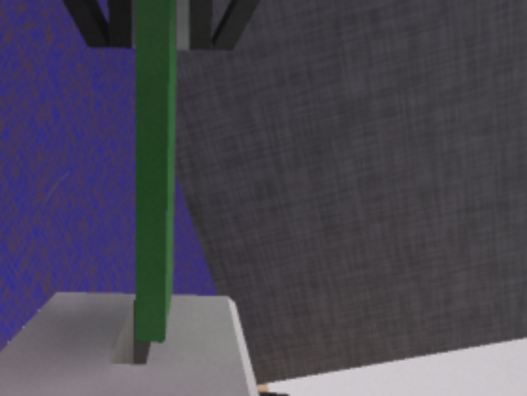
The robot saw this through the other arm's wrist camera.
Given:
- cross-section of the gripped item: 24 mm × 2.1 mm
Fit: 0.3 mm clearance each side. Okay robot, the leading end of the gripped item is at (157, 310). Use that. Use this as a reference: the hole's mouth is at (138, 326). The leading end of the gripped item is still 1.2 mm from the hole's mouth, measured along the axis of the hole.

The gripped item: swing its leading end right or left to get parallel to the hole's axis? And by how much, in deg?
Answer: 0°
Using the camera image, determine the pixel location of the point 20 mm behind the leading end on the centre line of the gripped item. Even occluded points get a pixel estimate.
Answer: (160, 48)
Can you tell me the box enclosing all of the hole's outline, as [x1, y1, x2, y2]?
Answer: [108, 299, 160, 364]
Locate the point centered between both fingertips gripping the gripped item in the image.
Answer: (161, 43)
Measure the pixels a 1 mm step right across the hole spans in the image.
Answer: 11.8
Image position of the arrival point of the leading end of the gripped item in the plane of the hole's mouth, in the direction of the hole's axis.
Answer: (157, 323)
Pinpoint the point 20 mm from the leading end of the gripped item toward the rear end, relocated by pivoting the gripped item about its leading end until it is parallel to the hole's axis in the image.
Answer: (160, 48)
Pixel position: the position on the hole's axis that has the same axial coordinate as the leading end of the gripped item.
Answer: (138, 312)
